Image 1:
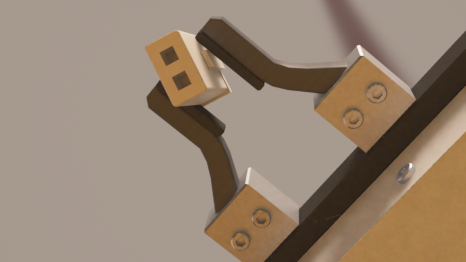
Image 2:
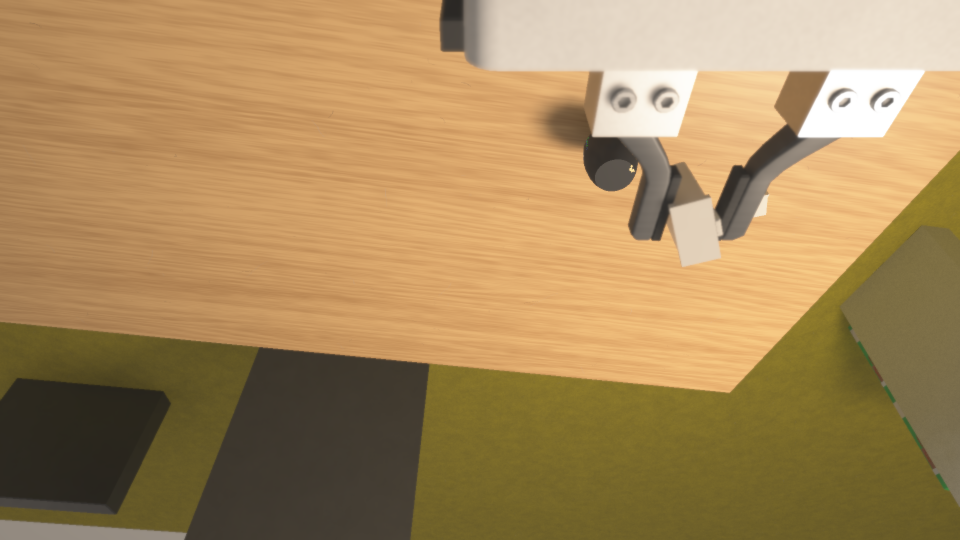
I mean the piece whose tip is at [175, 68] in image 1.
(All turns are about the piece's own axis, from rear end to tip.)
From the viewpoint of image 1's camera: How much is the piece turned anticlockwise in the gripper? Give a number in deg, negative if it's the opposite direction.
-21
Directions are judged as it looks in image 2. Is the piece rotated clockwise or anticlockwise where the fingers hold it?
anticlockwise
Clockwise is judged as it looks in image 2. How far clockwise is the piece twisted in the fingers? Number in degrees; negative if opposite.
-21
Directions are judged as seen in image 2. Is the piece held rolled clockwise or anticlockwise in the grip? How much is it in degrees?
anticlockwise, 21°
